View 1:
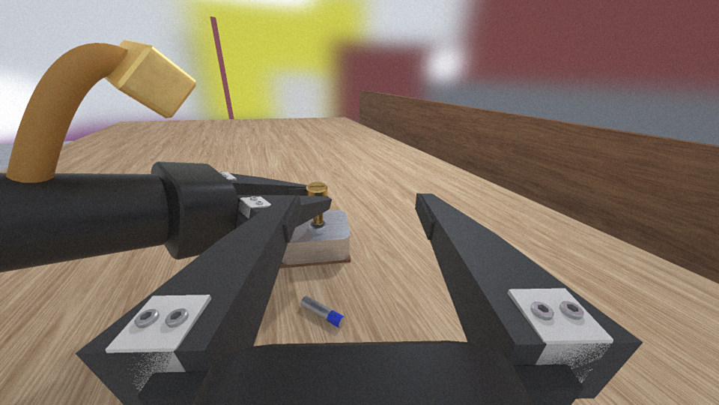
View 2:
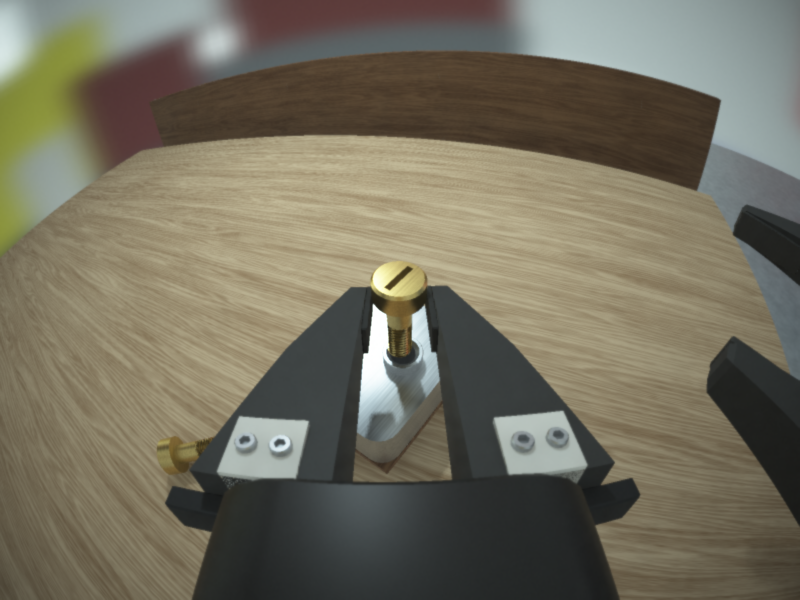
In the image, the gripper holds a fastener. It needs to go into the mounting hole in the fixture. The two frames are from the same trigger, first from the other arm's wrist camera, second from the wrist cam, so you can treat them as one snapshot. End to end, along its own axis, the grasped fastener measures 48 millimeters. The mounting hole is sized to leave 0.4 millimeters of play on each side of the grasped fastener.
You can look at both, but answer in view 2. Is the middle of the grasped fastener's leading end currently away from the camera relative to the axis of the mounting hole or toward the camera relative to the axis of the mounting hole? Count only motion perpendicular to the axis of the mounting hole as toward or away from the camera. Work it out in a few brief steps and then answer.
View 2: tip at (399, 348), mounting hole at (402, 351)
View 1: tip at (318, 222), mounting hole at (318, 223)
Let g be the gap along the axis, d the offset away from view 2's camera, and s the offset to the right in view 2
s ≈ -1.5 mm
In view 2 it looks 1.5 mm out along the axis: 0.57 g + 0.82 d + 0.01 s = 1.5
In view 1 it looks 0.3 mm across the axis (right is positive): 0.79 d + 0.61 s = 0.3
Solving: g = 0.4 mm, d = 1.5 mm
Answer: away

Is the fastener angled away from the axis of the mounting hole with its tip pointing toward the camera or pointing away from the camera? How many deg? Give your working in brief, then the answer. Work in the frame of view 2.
If it were straight, the fastener would be seen about 35° from end-on
It's seen about 35° from end-on
Its rear end leans 35 - 35 = 0°
Answer: 0°

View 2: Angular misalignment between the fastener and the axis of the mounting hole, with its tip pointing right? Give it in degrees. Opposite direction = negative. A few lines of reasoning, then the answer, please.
Tip at (399, 348)
30 mm back along its center line: (399, 307)
If it were straight, that would be at (398, 307)
The difference has a component of 0.3 px right
At about 2.33 px/mm, that's 0.3 / 2.33 = 0.1 mm
Its rear end leans asin(0.1 / 30) = 0° that way
Answer: 0

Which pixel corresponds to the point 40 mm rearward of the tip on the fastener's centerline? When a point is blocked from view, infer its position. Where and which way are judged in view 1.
(317, 192)

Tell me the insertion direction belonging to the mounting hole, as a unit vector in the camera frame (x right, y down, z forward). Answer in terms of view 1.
[-0.06, 0.85, 0.53]

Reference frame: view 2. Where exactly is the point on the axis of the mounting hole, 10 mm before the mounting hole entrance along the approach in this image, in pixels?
(402, 339)

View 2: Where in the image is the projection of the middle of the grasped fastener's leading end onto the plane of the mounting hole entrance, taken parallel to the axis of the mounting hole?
(399, 348)

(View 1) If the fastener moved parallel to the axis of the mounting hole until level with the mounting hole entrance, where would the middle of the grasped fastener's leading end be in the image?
(318, 222)
